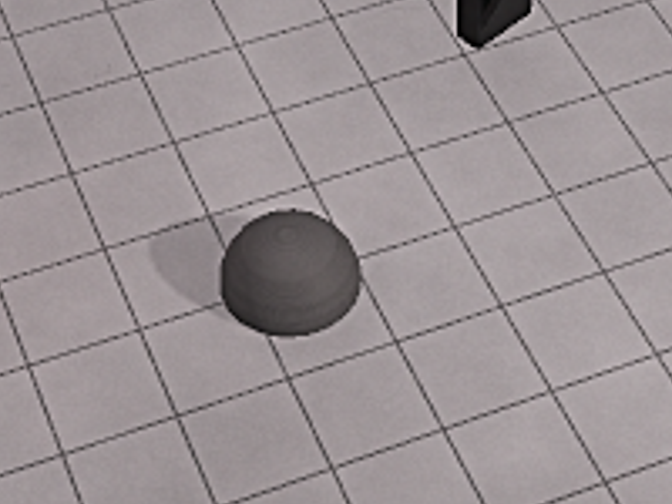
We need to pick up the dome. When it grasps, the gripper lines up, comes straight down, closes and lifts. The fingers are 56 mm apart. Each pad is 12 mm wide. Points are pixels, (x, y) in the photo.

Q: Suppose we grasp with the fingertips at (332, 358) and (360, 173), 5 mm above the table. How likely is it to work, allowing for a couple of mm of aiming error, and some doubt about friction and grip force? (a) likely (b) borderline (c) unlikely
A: b
